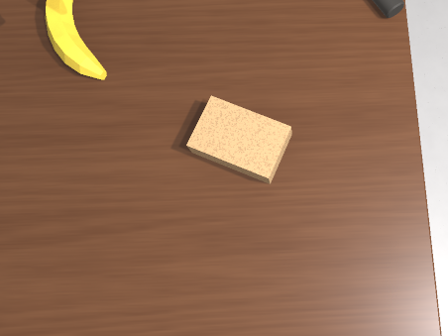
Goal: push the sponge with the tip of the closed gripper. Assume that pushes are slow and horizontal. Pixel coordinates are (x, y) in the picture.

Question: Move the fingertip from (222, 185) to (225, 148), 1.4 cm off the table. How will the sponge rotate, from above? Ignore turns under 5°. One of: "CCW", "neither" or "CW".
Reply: CW
